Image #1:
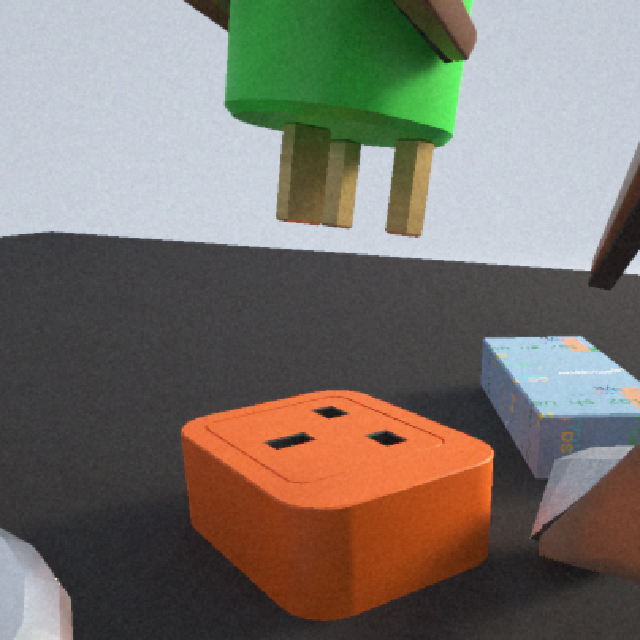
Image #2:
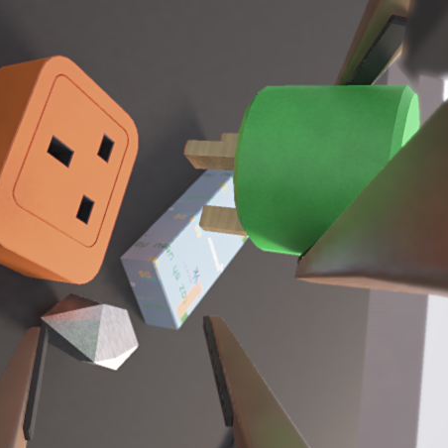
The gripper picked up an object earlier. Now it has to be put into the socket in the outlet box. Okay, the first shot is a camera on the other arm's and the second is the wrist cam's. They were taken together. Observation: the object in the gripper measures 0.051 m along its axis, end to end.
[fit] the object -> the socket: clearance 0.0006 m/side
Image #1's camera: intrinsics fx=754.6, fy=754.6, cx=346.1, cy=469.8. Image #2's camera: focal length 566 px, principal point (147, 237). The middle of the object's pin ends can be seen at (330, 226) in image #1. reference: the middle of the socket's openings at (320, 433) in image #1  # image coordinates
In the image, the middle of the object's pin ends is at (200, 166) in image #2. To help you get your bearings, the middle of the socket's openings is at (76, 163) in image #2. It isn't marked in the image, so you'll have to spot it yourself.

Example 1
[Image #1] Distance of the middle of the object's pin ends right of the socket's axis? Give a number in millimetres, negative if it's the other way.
+4
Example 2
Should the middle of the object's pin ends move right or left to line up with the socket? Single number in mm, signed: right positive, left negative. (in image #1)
-4
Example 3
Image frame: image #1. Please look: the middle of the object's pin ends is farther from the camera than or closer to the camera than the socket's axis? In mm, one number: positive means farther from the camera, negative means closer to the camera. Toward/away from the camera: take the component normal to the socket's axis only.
+2
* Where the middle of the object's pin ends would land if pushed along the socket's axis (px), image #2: (85, 170)
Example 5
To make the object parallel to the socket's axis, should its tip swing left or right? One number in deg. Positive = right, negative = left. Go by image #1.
+8
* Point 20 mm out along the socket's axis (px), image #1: (316, 341)
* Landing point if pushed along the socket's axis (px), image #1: (336, 428)
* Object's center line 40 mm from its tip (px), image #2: (356, 177)
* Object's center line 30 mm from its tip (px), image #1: (347, 57)
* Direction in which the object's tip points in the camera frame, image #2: [-0.87, -0.12, 0.48]
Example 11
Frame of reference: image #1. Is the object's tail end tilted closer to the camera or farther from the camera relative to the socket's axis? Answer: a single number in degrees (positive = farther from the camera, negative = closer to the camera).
+4
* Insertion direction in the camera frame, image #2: [-0.79, -0.05, 0.61]
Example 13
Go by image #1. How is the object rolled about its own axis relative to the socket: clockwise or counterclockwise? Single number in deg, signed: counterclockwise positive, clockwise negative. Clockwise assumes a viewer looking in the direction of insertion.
+3
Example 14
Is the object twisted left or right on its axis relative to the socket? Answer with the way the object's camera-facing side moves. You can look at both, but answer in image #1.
Right
